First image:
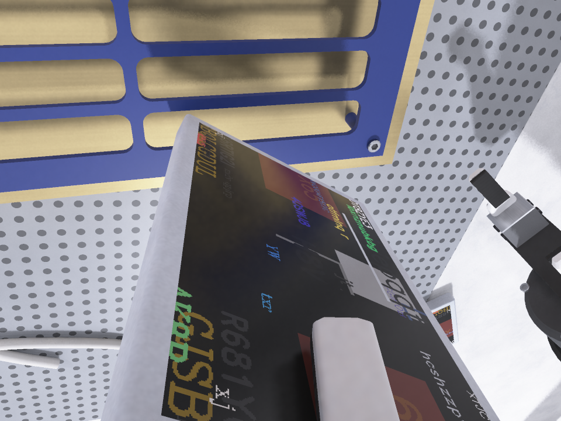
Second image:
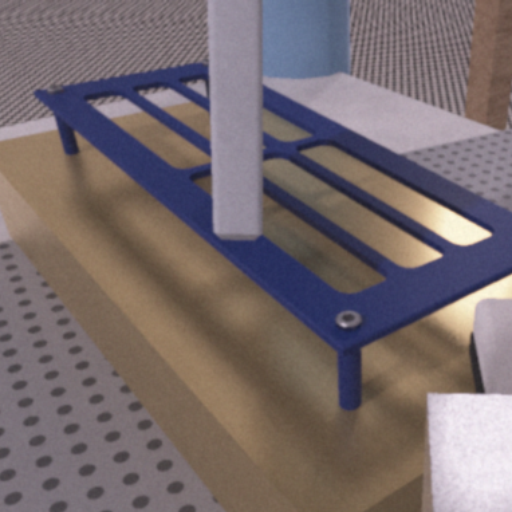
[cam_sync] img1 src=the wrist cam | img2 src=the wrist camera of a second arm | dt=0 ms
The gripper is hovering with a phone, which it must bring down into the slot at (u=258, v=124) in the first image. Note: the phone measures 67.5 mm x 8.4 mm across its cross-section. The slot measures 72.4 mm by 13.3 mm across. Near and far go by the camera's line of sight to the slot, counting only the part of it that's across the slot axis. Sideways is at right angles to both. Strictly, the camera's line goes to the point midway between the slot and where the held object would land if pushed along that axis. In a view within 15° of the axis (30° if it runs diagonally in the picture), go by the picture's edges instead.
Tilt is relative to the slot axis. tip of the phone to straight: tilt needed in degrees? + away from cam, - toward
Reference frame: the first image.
-15°
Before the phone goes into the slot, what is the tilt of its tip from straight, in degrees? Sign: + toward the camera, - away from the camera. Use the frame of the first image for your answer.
-15°
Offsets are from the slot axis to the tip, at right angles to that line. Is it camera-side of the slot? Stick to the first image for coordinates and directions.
No.
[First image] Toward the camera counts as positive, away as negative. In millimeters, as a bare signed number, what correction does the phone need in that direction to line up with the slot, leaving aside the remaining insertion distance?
12
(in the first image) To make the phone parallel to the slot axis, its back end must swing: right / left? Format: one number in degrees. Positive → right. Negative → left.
4
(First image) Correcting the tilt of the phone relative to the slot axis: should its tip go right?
No
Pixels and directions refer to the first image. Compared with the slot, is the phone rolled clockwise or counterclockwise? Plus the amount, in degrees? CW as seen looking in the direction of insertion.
29° clockwise
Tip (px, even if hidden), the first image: [275, 171]
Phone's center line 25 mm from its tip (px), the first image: [285, 204]
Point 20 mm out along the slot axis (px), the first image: [274, 156]
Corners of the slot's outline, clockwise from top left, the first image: [141, 113], [362, 99], [356, 134], [146, 151]
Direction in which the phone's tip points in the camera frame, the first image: [-0.12, -0.45, 0.88]
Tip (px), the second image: [238, 200]
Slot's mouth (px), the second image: [278, 220]
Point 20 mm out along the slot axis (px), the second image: [271, 141]
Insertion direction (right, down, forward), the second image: [-0.04, 0.79, 0.61]
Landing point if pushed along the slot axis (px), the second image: [243, 241]
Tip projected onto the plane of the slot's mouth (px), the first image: [267, 154]
